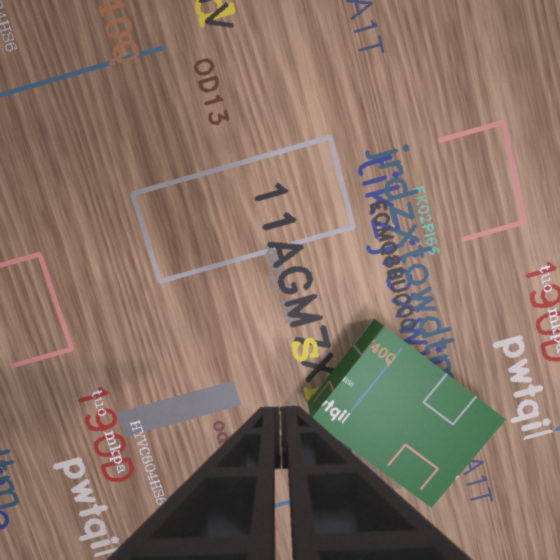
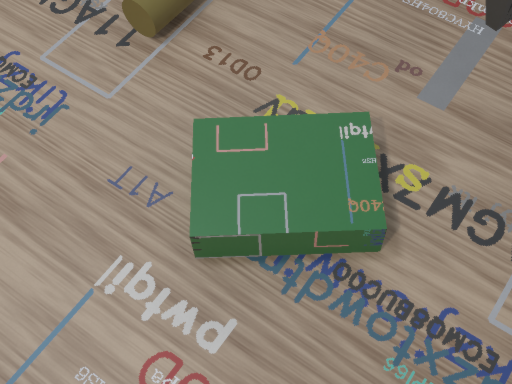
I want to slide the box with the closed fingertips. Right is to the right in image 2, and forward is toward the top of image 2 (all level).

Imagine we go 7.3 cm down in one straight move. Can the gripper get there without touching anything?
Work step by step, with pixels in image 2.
Path of the gripper's tip: (502, 19) to (455, 138)
Height above the table: 9.7 cm to 2.4 cm
Nothing is in the way.
Answer: Yes
